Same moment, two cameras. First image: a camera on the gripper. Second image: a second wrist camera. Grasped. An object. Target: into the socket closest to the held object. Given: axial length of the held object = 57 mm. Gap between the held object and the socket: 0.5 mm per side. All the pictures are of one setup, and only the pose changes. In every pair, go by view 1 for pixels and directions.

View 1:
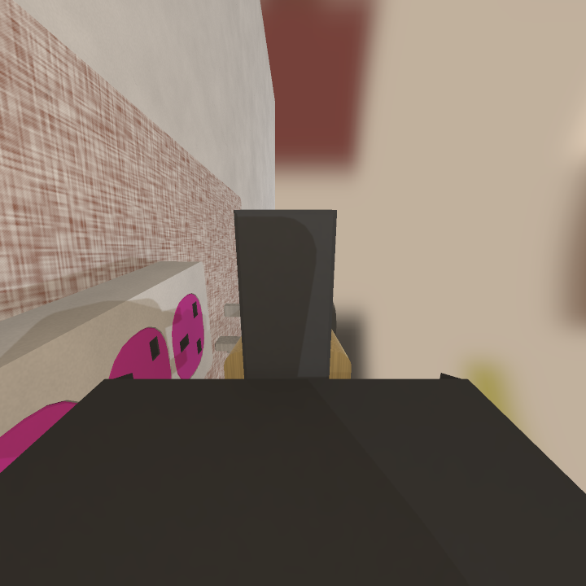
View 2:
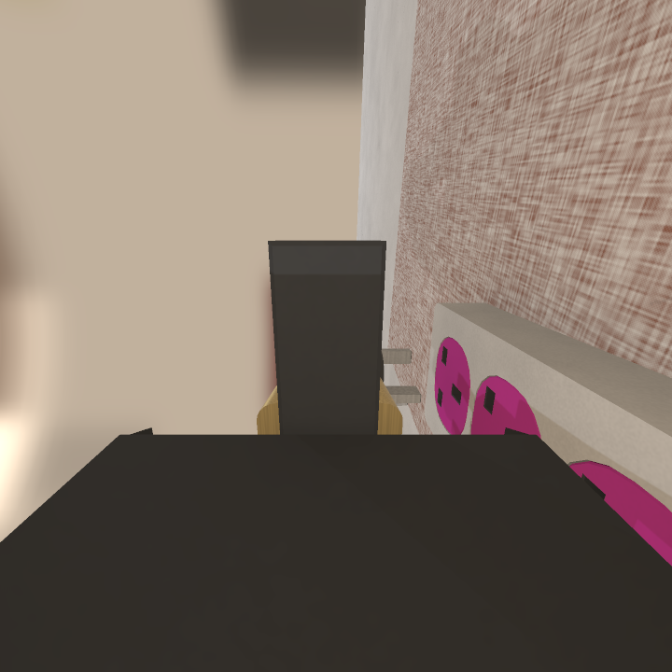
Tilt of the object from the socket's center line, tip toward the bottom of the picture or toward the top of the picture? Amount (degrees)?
0°
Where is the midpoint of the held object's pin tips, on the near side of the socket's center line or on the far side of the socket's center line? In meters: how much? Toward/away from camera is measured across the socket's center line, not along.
0.000 m
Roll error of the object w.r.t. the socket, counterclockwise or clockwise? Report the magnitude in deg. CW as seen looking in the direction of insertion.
0°
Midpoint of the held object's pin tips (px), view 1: [221, 336]
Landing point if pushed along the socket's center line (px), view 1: [190, 336]
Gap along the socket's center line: 0.016 m

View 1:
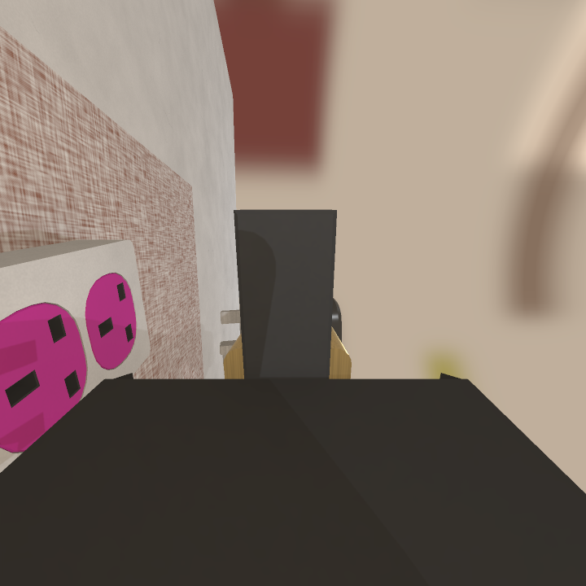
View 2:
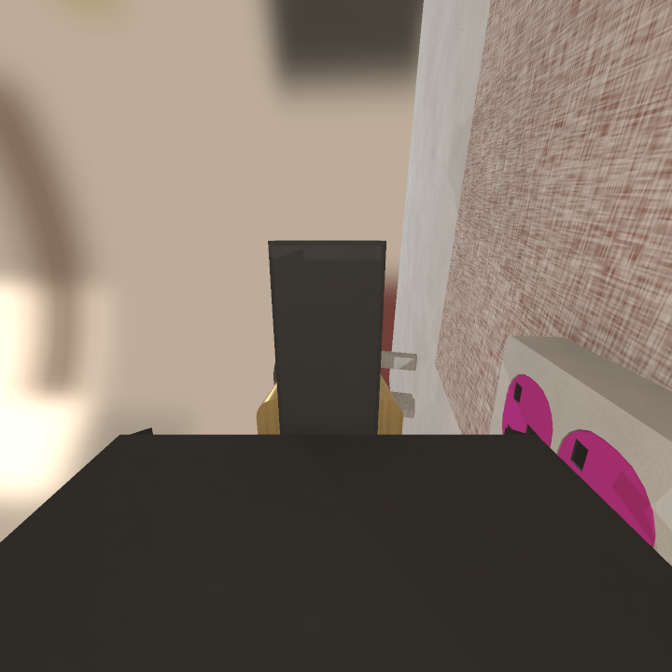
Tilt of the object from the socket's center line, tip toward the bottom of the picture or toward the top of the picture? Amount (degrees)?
2° down
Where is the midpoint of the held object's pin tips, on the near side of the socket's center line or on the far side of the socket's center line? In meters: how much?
0.004 m to the far side
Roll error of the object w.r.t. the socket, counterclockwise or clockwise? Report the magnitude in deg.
11° clockwise
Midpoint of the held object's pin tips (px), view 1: [220, 343]
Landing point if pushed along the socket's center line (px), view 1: [118, 347]
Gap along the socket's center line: 0.048 m

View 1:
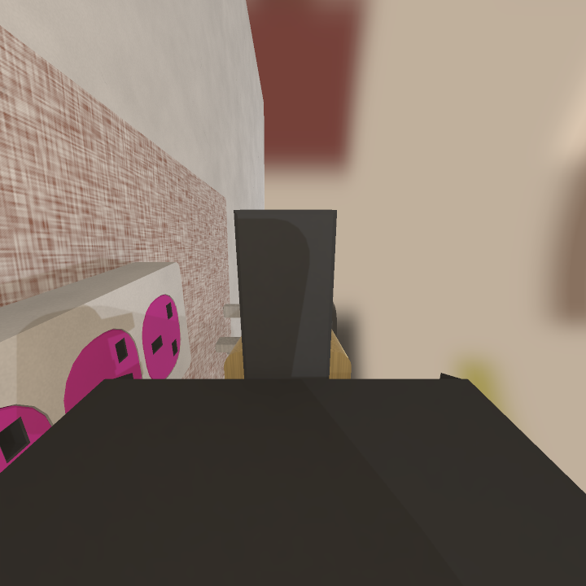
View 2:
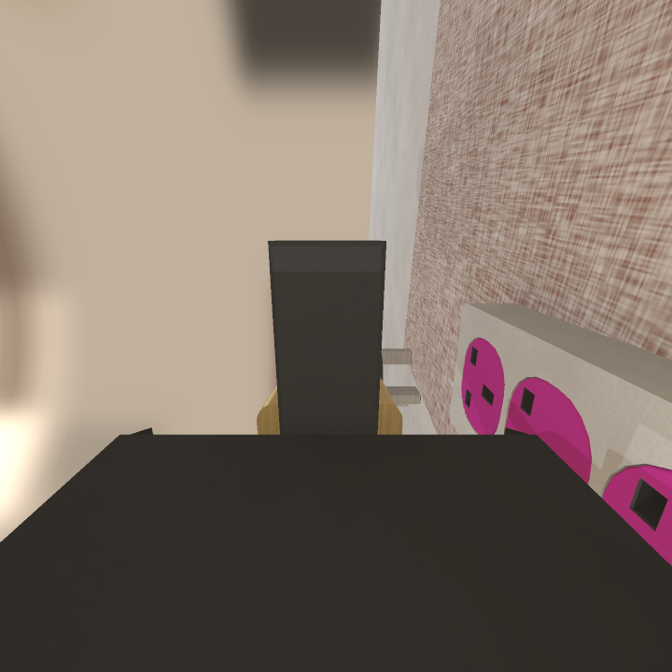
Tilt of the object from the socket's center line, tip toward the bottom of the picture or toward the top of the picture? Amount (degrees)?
0°
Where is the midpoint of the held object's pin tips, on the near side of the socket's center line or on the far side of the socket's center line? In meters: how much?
0.000 m
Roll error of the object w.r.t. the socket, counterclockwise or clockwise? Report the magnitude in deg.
0°
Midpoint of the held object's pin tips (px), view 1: [221, 337]
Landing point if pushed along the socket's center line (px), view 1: [164, 337]
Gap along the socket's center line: 0.029 m

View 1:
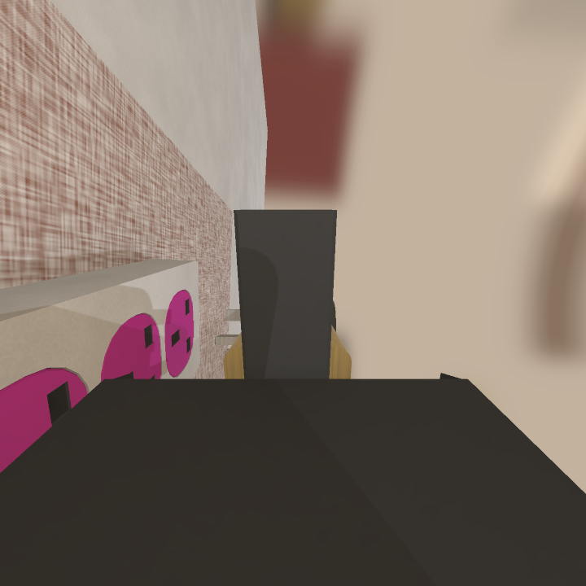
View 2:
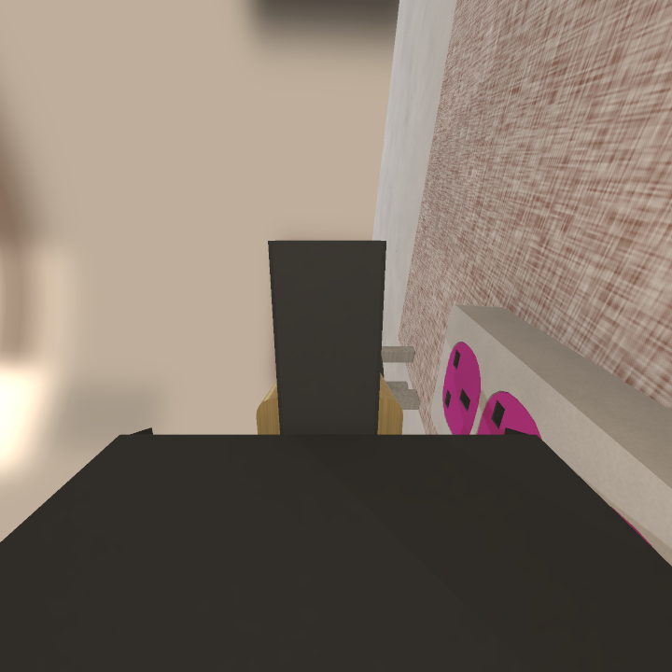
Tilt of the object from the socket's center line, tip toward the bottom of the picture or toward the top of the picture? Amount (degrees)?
2° down
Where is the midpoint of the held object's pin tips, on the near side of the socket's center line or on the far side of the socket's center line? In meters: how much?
0.001 m to the near side
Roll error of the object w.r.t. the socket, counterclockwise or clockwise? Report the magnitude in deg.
14° clockwise
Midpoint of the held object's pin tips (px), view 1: [221, 337]
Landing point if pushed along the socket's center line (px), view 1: [180, 335]
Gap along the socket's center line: 0.021 m

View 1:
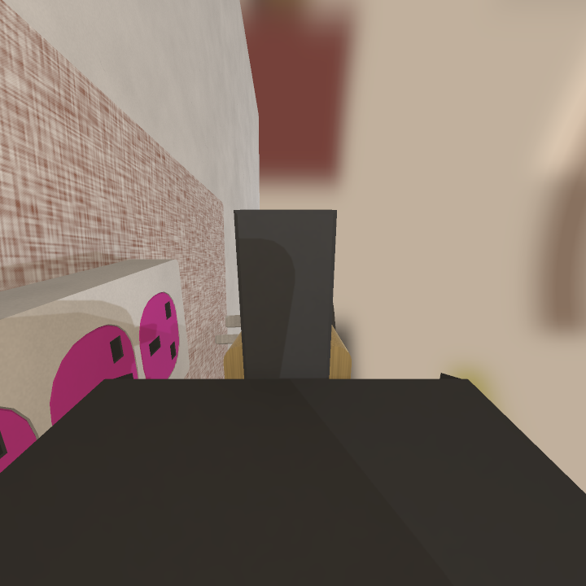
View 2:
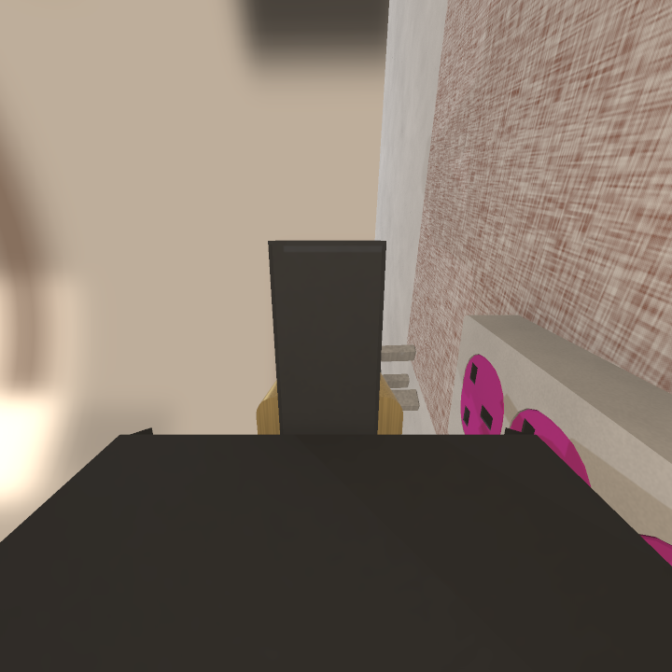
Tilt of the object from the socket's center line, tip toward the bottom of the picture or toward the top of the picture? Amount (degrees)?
2° down
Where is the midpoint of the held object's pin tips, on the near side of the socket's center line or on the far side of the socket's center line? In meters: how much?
0.010 m to the far side
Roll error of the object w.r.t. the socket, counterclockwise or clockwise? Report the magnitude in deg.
28° clockwise
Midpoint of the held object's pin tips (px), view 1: [221, 340]
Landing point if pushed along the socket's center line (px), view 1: [171, 341]
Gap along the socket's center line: 0.025 m

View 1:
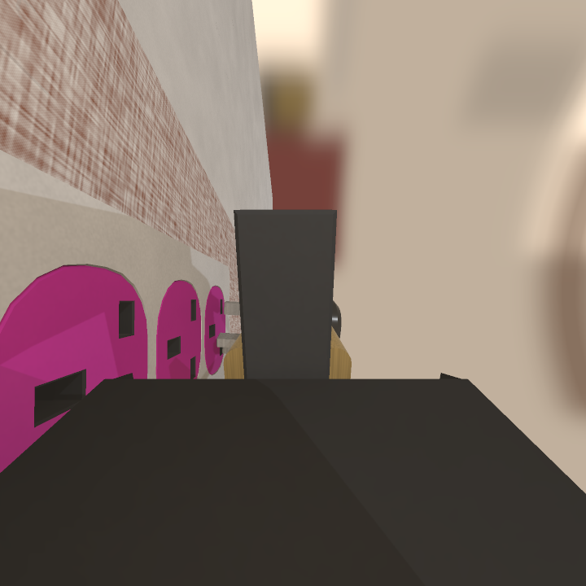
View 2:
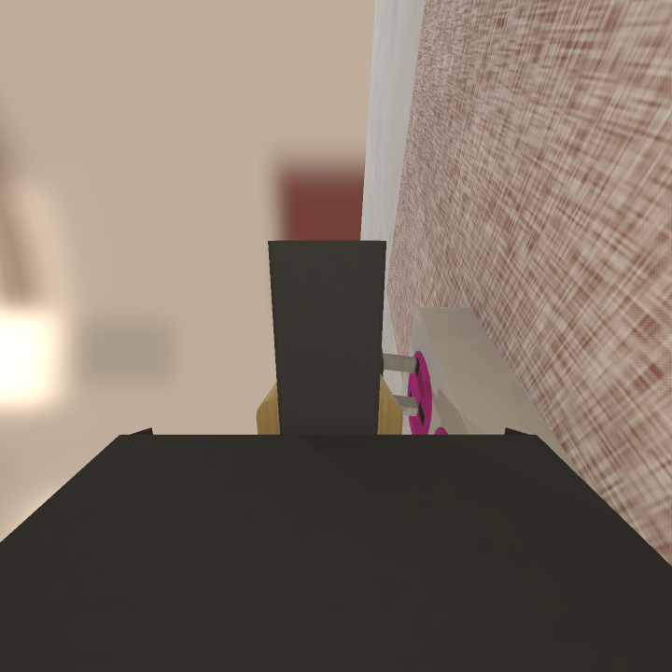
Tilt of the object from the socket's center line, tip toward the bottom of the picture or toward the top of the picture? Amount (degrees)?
3° up
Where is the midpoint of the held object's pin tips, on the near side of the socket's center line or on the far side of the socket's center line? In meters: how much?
0.000 m
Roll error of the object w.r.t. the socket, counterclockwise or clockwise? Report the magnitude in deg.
13° counterclockwise
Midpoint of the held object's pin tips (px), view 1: [220, 333]
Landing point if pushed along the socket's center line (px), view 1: [216, 333]
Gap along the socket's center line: 0.002 m
